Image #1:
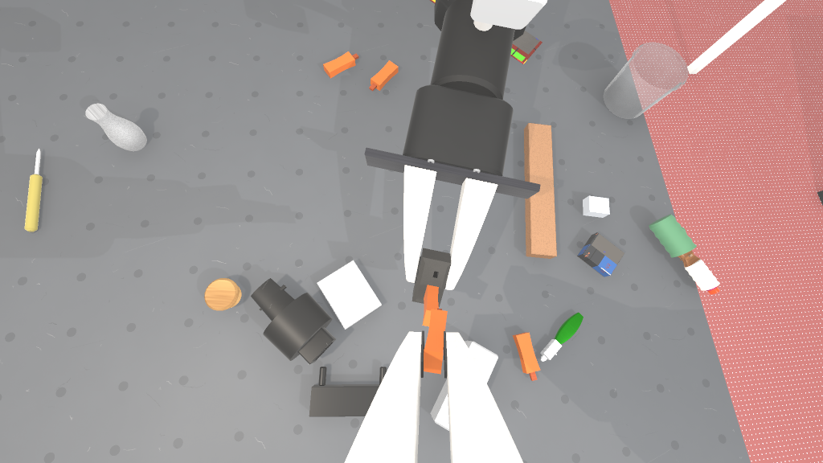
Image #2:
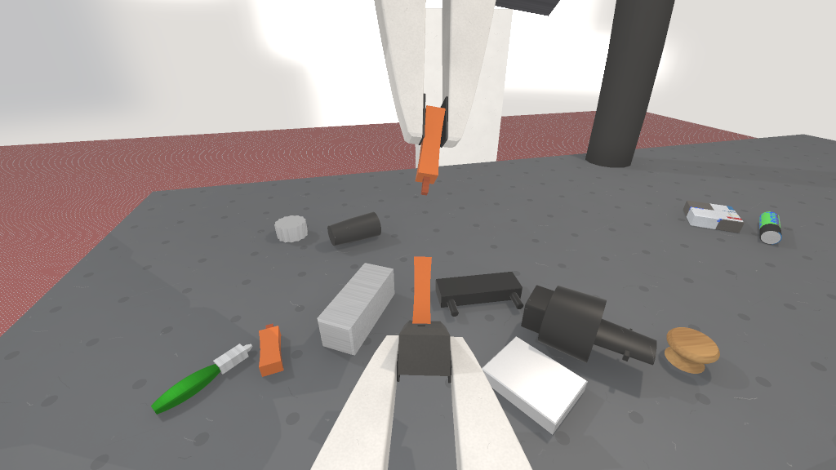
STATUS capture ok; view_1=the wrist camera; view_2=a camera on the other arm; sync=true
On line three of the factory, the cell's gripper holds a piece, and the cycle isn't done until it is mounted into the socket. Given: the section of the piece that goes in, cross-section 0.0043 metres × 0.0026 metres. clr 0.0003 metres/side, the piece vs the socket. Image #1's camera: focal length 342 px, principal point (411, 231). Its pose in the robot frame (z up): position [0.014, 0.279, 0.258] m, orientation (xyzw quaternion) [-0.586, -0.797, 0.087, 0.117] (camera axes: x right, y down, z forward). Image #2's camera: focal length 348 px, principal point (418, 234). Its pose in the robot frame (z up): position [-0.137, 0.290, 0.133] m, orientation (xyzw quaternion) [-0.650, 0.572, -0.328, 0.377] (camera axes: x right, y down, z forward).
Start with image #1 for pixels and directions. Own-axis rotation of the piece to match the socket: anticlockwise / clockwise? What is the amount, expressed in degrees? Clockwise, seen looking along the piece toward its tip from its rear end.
Unclear from this view: somewhere between 40° clockwise and 2° anticlockwise. I'd look again from closer, or from another side.

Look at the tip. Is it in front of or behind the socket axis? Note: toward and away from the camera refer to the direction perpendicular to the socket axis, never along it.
in front

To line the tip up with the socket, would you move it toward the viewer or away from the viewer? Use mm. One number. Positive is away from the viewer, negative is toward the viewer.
8.3

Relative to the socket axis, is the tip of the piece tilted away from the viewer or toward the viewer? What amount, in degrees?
0°

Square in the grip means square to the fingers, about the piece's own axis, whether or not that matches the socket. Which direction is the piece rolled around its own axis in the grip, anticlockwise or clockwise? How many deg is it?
Hard to tell from this view: probably between 21° clockwise and 22° anticlockwise. I'd look again from closer, or from another side.

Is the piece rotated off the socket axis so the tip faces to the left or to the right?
right

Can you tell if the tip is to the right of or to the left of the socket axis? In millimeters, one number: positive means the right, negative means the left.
1.6

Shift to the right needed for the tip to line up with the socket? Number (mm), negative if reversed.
-1.6
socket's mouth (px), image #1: (435, 274)
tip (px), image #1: (439, 311)
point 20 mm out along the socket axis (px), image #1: (436, 290)
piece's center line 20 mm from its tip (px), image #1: (436, 336)
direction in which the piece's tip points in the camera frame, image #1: [0.16, -0.38, 0.91]
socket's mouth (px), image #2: (421, 325)
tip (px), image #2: (424, 193)
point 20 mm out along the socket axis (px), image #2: (422, 277)
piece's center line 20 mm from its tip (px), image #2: (429, 149)
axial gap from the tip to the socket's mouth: 54.8 mm
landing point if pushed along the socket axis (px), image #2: (422, 328)
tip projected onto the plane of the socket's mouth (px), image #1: (438, 263)

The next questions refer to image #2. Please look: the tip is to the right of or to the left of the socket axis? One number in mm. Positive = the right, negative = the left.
0.3
